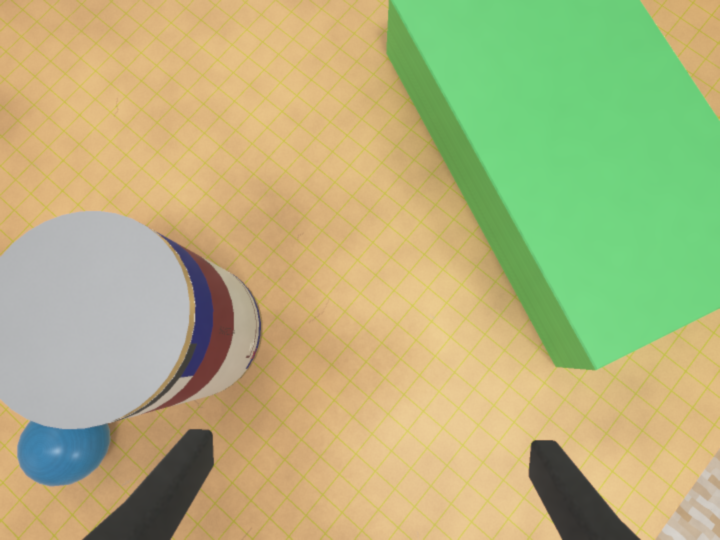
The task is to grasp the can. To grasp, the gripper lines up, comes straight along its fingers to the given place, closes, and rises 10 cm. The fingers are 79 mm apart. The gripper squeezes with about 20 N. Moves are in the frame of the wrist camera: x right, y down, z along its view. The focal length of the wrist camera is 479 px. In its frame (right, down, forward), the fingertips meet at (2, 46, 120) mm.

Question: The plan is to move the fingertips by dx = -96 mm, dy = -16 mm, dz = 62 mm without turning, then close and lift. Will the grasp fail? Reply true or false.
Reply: false

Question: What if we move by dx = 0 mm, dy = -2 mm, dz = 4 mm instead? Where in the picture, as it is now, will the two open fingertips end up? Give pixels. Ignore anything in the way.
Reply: (218, 434) and (523, 443)

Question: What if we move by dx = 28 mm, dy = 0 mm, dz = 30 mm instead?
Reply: (332, 413) and (586, 421)
